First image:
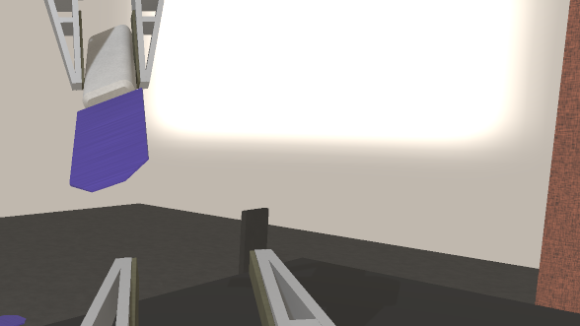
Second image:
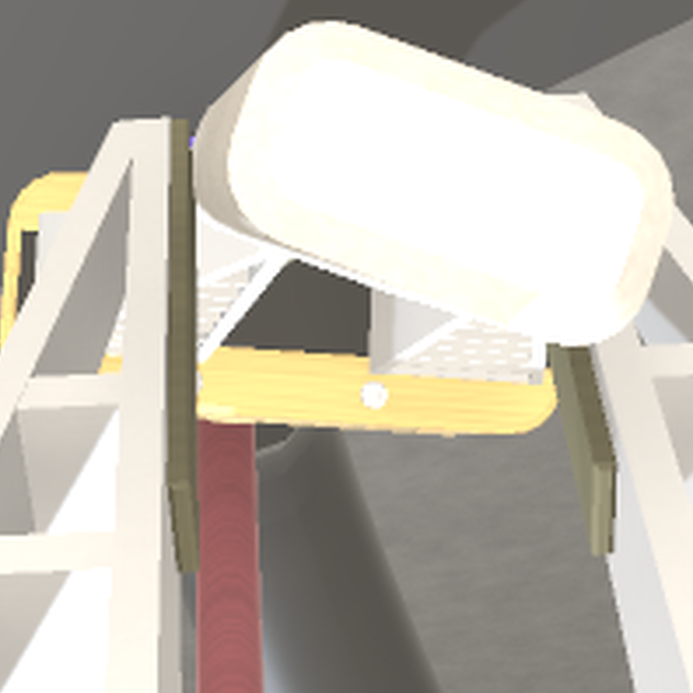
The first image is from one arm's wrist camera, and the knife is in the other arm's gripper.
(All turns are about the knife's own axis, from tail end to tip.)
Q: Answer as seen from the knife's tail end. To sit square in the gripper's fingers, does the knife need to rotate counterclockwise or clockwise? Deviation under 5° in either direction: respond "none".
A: Counterclockwise
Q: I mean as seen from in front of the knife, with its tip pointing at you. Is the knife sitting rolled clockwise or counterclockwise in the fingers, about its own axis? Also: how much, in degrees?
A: Counterclockwise, 24°
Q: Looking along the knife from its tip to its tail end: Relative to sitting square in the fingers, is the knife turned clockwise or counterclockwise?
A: Counterclockwise
